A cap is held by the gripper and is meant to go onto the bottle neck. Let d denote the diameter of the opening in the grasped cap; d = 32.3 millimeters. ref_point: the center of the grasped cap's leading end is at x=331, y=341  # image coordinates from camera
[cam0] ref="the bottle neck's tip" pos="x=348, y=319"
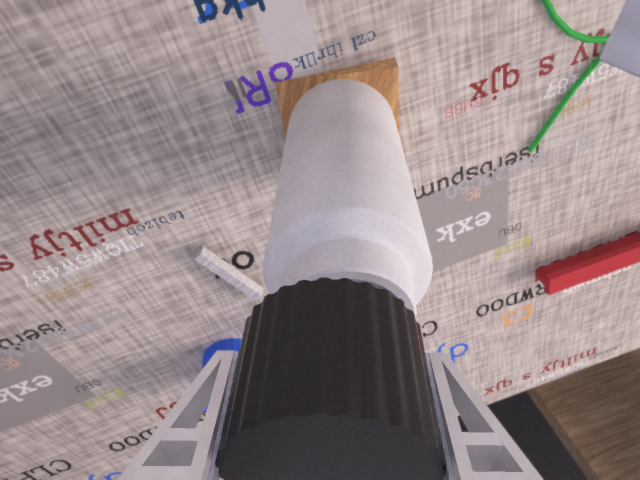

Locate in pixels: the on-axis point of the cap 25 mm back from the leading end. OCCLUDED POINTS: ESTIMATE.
x=329, y=462
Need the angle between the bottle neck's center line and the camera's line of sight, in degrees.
49°
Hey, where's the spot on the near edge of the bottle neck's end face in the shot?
x=348, y=271
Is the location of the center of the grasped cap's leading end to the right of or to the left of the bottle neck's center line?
Left
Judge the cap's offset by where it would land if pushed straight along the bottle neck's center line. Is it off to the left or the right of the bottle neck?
left
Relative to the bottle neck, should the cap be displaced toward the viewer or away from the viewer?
Away from the viewer
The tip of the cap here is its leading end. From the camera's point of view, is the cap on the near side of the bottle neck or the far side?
The near side.
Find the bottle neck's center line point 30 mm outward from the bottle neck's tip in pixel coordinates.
x=353, y=446
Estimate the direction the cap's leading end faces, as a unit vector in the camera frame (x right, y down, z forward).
[0.03, -0.62, 0.78]
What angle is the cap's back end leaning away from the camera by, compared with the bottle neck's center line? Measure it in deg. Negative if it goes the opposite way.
0
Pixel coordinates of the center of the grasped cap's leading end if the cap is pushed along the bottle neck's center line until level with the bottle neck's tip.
x=331, y=306
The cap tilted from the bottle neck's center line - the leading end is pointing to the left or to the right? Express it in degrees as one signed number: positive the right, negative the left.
1
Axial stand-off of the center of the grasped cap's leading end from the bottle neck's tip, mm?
10.0 mm
